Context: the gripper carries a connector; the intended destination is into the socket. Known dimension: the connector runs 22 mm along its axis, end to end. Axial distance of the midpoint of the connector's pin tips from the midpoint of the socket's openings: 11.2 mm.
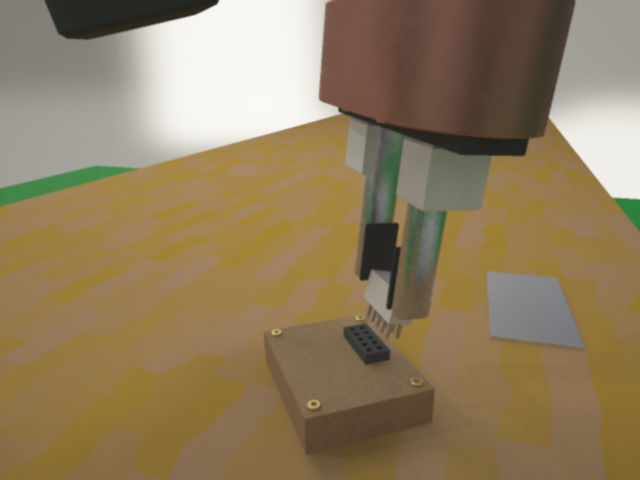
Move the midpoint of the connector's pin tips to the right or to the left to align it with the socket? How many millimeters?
Left, 7.2 mm
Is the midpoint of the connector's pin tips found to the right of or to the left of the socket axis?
Right
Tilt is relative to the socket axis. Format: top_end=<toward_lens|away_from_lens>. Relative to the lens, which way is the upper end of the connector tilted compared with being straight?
top_end=away_from_lens
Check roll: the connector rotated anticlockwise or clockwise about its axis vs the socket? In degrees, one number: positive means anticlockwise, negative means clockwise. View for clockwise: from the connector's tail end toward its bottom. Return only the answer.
0
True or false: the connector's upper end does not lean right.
false
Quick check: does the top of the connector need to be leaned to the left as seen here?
Yes.
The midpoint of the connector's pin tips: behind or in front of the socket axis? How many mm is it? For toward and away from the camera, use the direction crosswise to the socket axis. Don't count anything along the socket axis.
In front, 8.6 mm
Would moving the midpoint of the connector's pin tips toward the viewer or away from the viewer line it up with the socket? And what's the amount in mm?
Away, 8.6 mm
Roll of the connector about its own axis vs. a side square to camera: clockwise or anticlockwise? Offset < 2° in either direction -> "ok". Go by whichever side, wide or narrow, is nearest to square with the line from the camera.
Anticlockwise
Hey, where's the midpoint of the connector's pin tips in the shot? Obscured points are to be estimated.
[381, 326]
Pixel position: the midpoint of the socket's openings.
[365, 338]
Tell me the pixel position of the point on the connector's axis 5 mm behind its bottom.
[384, 316]
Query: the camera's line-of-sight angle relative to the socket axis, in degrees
60°
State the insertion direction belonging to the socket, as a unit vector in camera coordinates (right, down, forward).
[0.01, 0.94, 0.34]
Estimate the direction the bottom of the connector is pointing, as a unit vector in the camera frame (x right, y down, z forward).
[-0.23, 0.93, 0.27]
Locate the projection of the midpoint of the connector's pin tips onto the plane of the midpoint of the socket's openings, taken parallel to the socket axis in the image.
[381, 348]
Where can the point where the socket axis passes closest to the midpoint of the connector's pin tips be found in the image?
[366, 317]
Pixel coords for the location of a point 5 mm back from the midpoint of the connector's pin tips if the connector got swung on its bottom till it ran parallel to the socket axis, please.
[382, 316]
